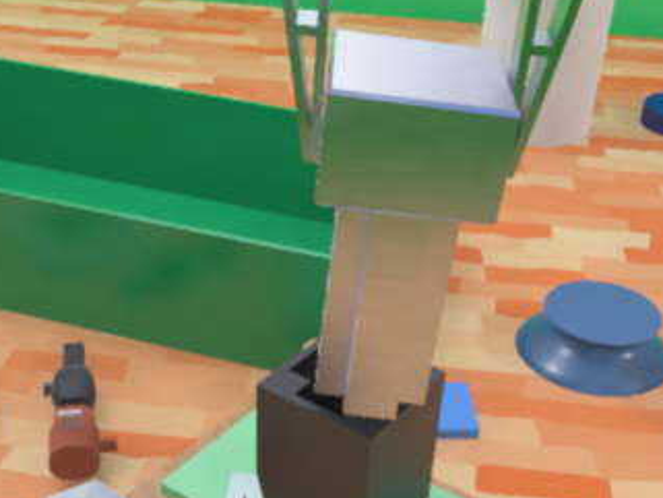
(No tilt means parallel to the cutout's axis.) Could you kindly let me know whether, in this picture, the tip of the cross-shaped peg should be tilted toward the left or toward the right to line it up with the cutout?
The tip should be tilted toward the right.
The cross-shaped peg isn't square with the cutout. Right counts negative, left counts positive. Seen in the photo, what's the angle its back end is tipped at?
-3.7°
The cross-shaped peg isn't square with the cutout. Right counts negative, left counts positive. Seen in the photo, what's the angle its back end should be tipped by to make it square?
3.7°
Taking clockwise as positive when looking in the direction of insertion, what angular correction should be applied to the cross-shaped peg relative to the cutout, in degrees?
33.6°
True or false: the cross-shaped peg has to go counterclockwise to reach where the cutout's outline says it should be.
False.
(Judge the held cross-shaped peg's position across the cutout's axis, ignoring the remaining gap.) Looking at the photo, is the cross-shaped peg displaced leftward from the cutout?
No
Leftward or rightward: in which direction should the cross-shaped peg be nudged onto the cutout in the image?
Leftward
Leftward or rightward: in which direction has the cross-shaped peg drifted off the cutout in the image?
Rightward
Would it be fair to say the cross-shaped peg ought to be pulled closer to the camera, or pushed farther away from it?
pushed
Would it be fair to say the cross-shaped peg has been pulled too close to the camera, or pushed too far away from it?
pulled
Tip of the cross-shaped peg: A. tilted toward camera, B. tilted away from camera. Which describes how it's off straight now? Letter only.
A
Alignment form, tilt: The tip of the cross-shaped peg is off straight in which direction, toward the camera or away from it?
The tip is off straight by 1.7° toward the camera.
